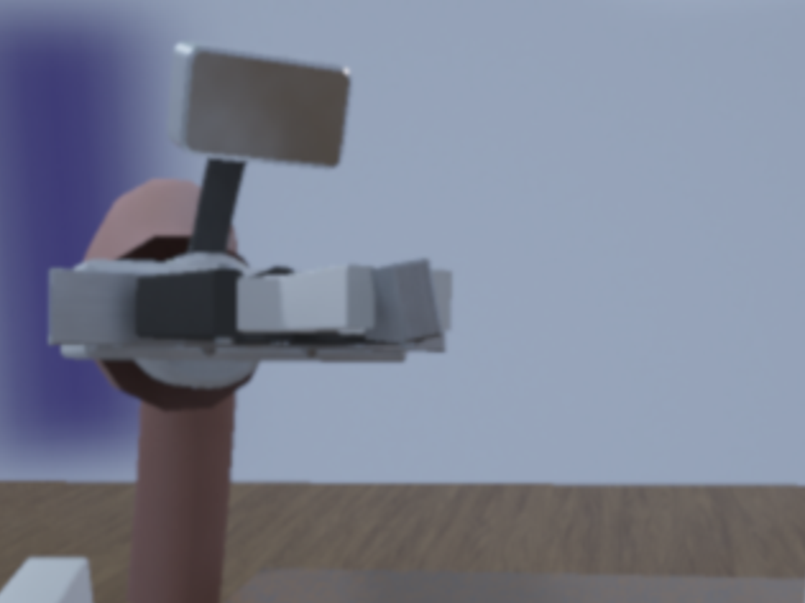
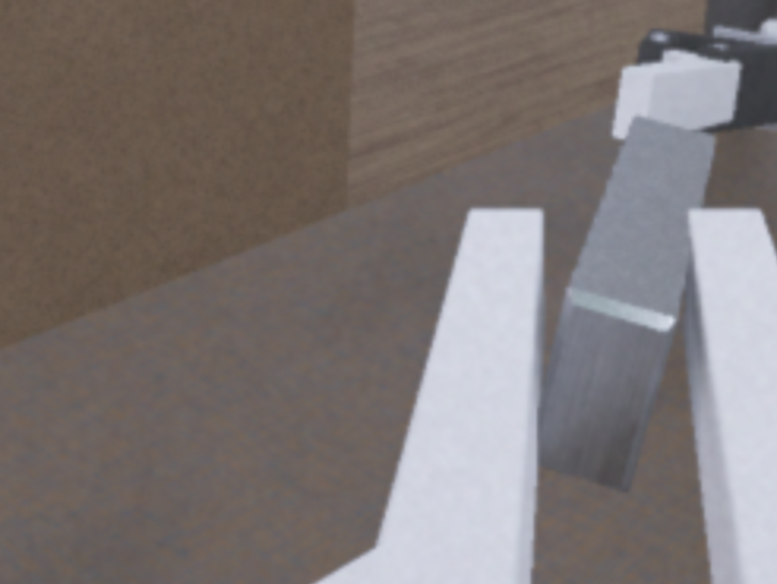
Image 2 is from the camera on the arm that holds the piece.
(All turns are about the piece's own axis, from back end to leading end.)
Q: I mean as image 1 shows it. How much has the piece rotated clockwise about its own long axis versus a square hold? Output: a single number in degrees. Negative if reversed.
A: -13

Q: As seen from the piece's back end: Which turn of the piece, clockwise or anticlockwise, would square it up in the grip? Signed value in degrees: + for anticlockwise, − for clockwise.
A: 13

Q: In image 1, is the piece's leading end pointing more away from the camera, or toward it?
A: toward

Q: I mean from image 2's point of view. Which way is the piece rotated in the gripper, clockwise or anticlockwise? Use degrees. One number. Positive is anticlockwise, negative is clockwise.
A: -13
